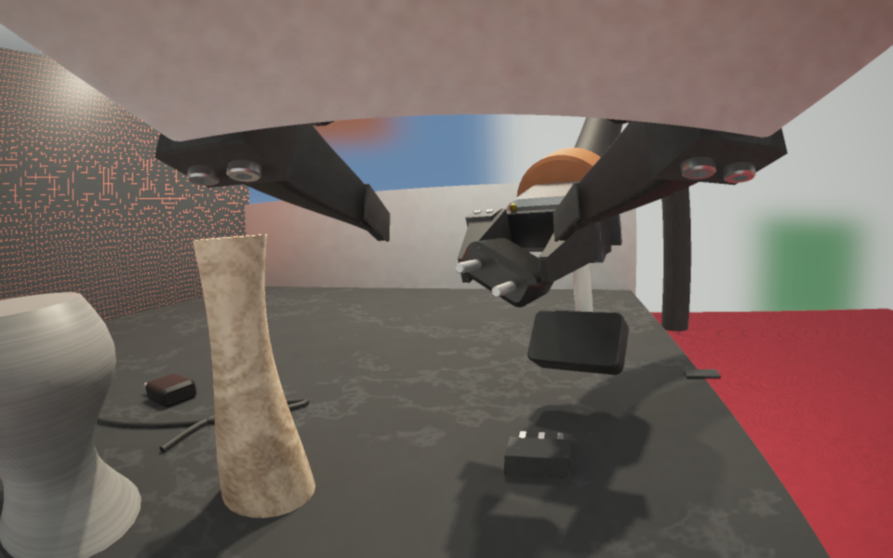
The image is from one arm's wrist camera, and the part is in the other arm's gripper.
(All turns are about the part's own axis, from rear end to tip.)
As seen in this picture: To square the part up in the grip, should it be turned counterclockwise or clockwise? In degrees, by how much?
Counterclockwise, 31°
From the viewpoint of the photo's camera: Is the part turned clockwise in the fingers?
Yes
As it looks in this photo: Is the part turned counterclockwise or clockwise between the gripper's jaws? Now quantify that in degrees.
Clockwise, 31°
